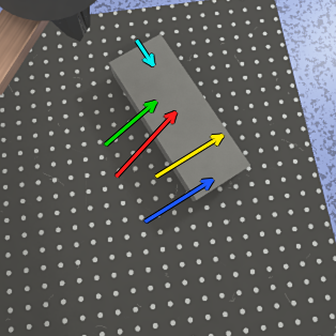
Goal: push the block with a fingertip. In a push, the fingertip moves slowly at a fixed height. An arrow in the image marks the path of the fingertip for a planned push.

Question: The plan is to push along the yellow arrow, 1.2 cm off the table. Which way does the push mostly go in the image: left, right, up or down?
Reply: right

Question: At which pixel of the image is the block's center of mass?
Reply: (176, 117)

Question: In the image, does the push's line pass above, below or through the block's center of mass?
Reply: Below it

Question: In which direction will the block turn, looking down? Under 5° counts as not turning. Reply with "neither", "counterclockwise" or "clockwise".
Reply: counterclockwise
